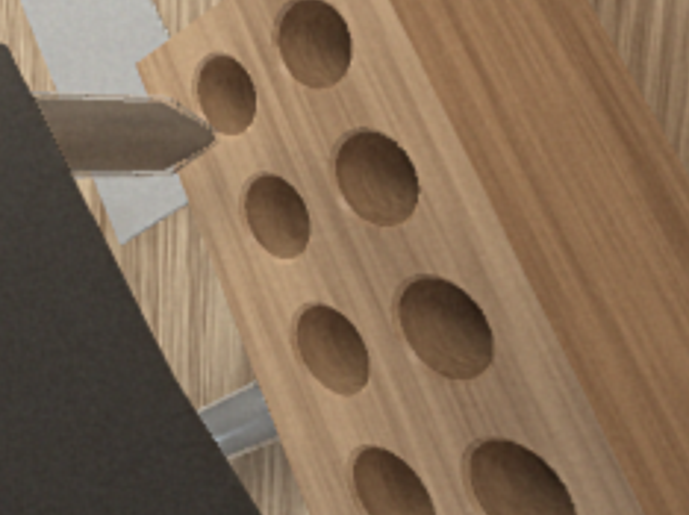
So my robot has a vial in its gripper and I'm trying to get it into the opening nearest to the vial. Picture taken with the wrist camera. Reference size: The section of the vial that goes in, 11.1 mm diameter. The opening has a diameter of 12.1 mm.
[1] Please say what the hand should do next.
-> Tilt the vial's tail end 8.9 degrees toward the bottom of the picture and 7.1 degrees further from the camera, pivoting on its tip. Shift the vial 5.4 mm toward the top of the picture and 2.3 mm further from the camera. Then push it straight in.

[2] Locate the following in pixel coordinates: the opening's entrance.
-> (222, 96)

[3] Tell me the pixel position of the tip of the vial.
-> (212, 136)

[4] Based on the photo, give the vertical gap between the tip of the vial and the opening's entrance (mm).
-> 5.8

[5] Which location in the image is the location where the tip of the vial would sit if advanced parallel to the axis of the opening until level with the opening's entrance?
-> (242, 130)
